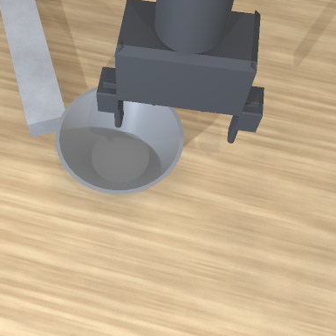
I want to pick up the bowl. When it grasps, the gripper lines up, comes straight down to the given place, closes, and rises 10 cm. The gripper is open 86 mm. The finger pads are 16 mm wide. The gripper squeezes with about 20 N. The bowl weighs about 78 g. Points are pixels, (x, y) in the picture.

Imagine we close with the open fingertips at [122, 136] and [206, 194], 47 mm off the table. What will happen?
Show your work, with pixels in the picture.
Way in: clear.
Between the pads: nothing. They close 6 mm short of it.
Answer: The fingers miss it, and close on air.
